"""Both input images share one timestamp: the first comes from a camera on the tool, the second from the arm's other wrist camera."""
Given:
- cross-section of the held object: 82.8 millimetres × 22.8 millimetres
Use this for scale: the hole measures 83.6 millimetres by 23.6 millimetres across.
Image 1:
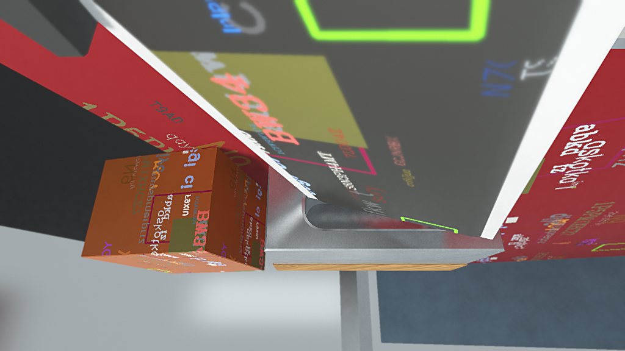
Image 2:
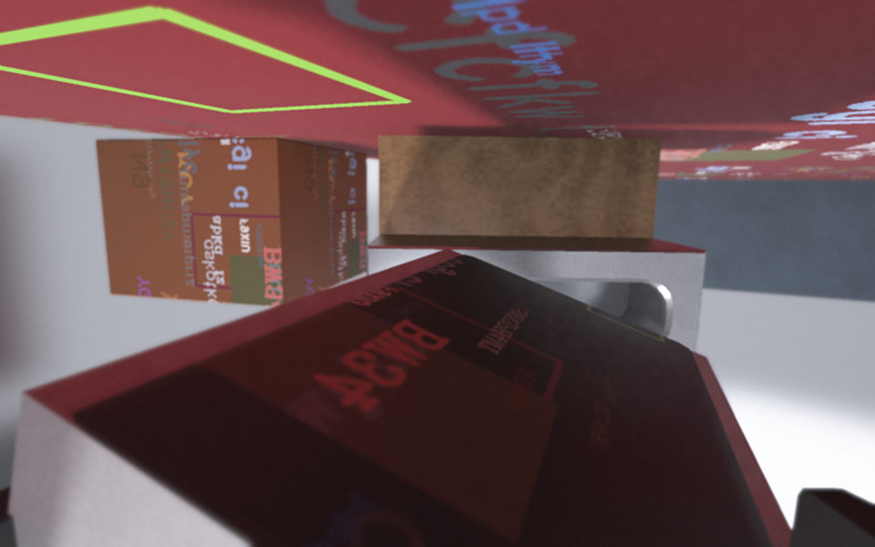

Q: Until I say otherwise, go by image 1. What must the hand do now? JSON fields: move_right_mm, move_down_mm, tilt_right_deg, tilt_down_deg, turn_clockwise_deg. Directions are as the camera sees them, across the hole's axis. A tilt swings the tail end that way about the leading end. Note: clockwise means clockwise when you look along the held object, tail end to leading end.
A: {"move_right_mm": 0.0, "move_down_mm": -0.2, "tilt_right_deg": 20, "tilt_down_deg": 0, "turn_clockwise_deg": -19}
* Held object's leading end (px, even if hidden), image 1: (396, 194)
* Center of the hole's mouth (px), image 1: (389, 204)
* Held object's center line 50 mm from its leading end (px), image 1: (376, 147)
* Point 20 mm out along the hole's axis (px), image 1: (398, 190)
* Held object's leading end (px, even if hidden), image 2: (556, 329)
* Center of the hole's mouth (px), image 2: (545, 316)
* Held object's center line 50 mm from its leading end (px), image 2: (527, 390)
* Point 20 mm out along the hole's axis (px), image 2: (559, 332)
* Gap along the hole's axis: 15.9 mm
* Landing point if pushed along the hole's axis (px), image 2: (545, 316)
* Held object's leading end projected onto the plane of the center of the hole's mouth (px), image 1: (389, 205)
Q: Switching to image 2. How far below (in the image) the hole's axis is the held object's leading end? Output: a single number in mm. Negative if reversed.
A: 0.2
